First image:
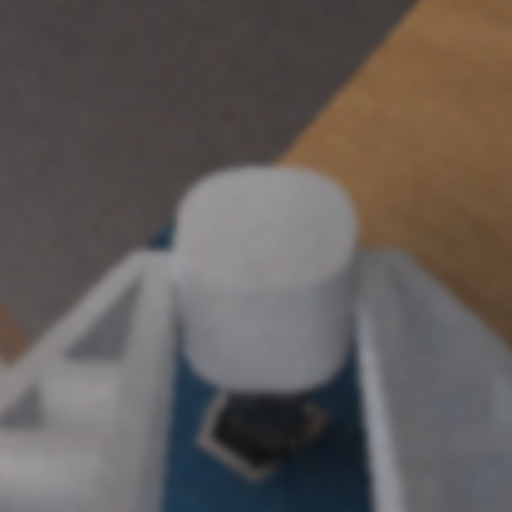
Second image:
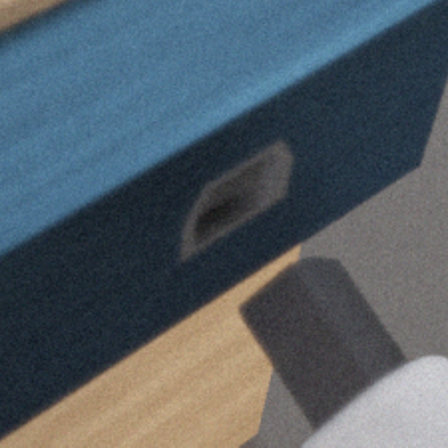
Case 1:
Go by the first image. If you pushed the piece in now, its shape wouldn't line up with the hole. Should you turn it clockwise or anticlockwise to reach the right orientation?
Turn it clockwise.
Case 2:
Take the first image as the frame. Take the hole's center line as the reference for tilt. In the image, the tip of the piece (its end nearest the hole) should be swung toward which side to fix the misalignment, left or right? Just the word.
right
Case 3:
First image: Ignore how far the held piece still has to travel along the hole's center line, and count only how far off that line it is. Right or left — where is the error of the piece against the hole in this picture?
Right
